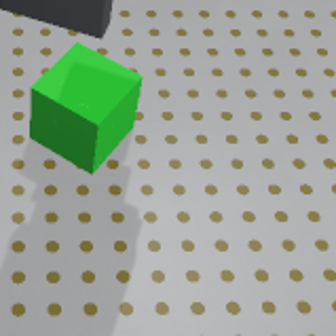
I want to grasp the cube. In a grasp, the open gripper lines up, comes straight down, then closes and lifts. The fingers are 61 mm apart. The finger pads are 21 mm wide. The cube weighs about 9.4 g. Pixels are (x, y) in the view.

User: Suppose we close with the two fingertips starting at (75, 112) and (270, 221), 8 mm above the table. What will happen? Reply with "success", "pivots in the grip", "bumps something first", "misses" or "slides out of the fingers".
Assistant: bumps something first
